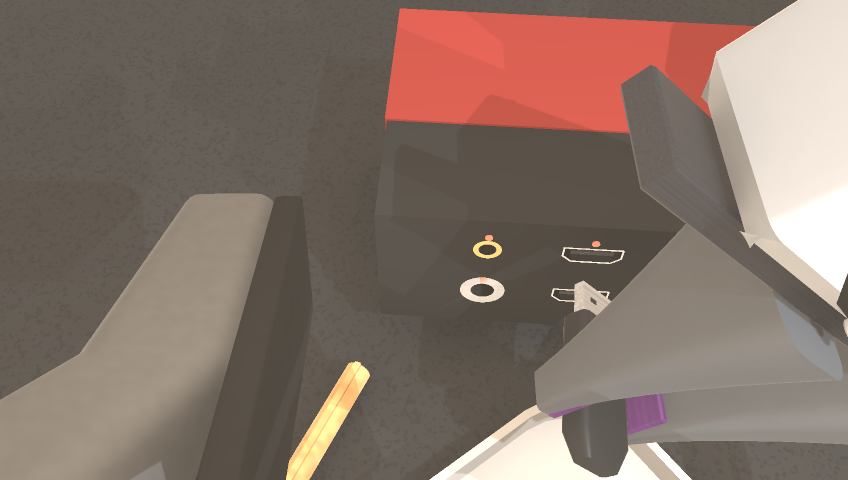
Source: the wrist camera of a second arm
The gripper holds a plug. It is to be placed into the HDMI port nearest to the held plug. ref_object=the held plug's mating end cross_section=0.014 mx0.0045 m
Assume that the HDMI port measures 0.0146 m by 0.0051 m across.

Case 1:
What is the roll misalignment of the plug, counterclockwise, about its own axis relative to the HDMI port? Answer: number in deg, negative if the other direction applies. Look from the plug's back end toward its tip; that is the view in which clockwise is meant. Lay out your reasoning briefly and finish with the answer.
Across its tip, its midline runs from [586, 298] to [601, 292]
Matched to the HDMI port, that would run from [592, 300] to [595, 290]
So it's rolled about 42° clockwise
Answer: -42
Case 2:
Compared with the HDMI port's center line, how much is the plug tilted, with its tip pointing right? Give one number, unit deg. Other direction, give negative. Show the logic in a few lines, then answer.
Tip at [593, 295]
30 mm back along its center line: [595, 404]
If it were straight, that would be at [602, 405]
The difference has a component of 7.5 px left
At about 4.47 px/mm, that's 7.5 / 4.47 = 1.7 mm
Its back end leans asin(1.7 / 30) = 3° that way, so its tip points right
Answer: 3
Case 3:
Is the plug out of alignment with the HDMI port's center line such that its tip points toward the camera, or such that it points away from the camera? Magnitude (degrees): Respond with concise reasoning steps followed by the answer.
If it were straight, the plug would be seen about 57° from end-on
It's seen about 55° from end-on
Its back end leans 57 - 55 = 2° toward the camera, so its tip points away from the camera
Answer: Away, 2°
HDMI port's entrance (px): [592, 255]
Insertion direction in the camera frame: [0.07, -0.80, 0.60]
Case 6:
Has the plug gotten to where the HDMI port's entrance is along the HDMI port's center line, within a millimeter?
No
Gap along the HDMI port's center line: 10.2 mm
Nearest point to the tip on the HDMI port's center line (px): [594, 288]
